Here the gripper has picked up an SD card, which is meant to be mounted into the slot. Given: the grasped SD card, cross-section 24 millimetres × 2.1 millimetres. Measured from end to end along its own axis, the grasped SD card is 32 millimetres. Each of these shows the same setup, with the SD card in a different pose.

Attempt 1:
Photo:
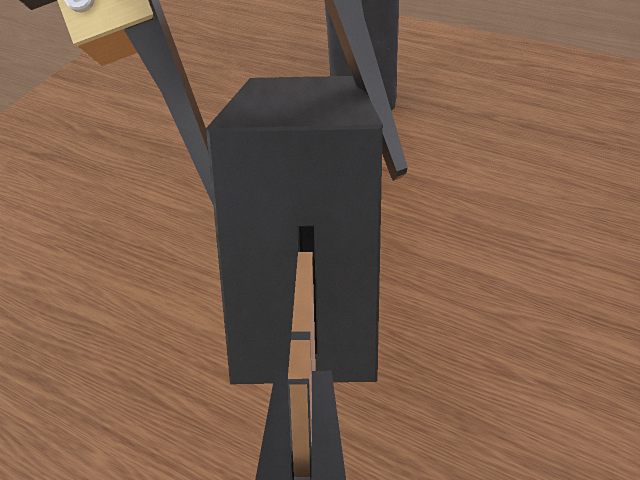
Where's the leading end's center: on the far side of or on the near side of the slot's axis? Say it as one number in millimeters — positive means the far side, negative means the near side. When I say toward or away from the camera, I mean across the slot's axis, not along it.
0.0
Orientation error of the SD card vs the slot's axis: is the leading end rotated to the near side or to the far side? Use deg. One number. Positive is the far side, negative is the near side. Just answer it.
0
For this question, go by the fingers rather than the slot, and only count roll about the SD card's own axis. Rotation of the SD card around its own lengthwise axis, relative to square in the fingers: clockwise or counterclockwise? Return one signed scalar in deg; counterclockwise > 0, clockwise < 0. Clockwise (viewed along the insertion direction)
0

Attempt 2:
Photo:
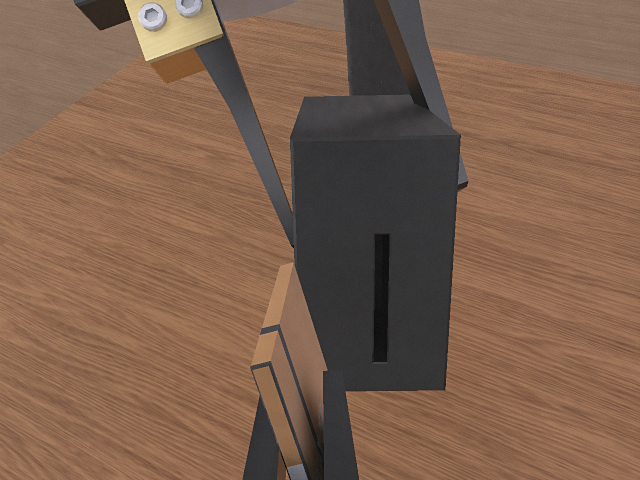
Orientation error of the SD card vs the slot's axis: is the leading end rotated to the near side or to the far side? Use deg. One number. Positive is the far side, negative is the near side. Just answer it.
+4
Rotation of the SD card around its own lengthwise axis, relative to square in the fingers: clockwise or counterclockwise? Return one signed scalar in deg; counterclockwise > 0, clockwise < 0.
+15

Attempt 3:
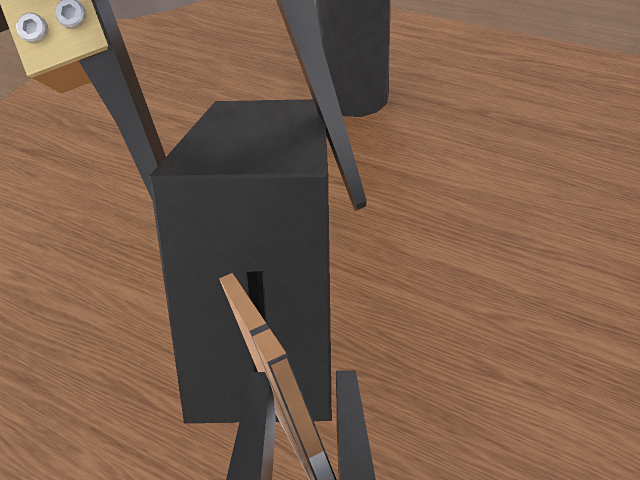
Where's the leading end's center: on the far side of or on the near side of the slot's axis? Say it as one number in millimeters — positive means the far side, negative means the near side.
-3.5
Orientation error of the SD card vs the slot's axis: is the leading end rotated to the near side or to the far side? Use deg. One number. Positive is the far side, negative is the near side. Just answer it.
+14
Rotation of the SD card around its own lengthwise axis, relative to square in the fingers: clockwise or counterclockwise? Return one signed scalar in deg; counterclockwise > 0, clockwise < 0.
+18

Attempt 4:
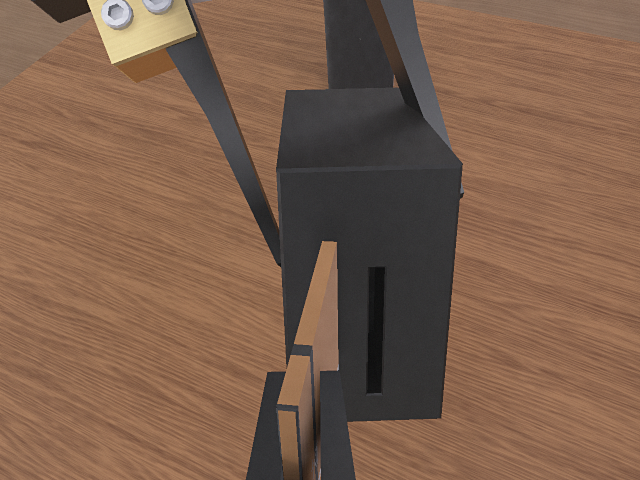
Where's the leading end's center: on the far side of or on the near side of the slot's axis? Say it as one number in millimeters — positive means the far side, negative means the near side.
-8.2
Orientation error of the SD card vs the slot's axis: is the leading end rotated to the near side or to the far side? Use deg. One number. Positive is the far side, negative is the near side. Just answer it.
-5
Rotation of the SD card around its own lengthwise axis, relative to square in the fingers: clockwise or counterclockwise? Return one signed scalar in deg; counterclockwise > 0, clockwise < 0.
0

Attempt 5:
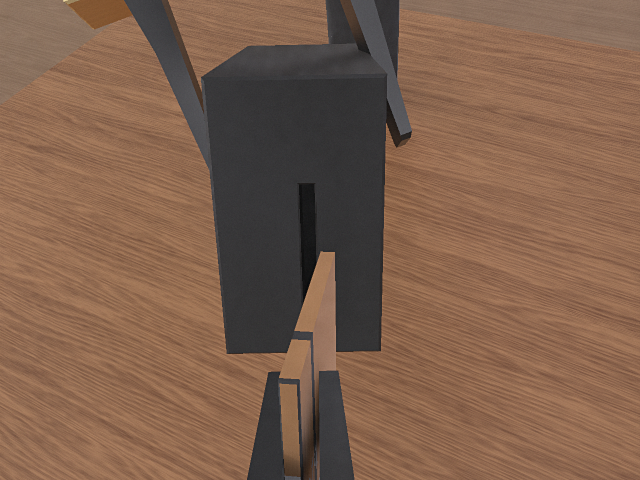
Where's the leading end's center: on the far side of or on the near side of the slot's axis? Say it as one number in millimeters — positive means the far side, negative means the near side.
+7.7
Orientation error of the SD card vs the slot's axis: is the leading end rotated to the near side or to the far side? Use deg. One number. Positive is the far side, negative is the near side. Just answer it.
0
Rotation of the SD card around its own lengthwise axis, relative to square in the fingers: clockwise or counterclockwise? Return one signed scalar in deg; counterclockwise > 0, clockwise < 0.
0

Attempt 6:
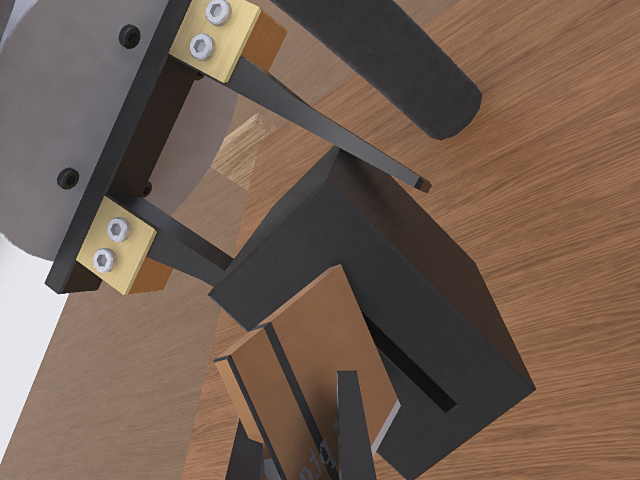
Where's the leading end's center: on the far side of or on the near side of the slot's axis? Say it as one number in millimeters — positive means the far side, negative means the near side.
-4.8
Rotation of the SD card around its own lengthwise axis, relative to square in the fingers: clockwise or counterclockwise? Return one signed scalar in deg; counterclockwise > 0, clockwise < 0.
+24

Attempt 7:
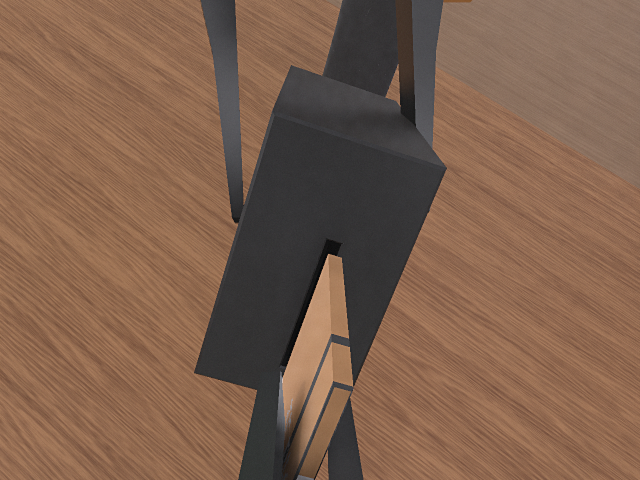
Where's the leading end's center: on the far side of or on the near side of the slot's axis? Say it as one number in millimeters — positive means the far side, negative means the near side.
0.0
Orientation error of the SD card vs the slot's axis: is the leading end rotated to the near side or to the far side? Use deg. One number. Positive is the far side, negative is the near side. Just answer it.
0
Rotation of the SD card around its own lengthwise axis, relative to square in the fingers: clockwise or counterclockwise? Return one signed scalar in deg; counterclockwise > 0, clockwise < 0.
-20

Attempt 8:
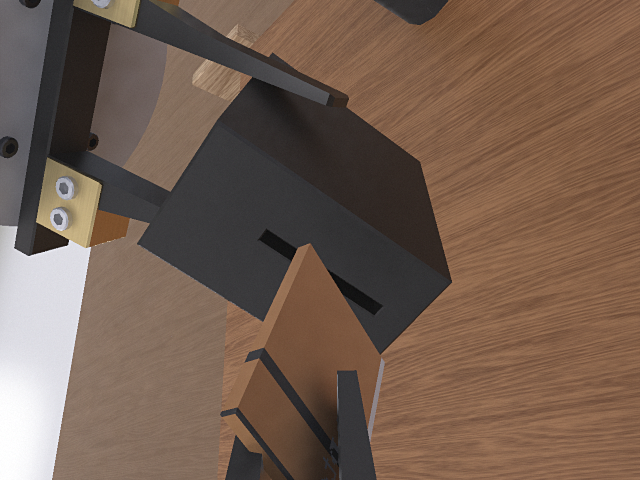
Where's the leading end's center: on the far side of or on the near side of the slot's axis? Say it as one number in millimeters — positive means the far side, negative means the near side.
-1.3
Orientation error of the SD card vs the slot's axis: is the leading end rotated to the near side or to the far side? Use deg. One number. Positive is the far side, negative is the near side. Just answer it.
-6
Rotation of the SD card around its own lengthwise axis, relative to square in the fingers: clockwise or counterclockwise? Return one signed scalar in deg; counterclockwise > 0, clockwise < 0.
+29
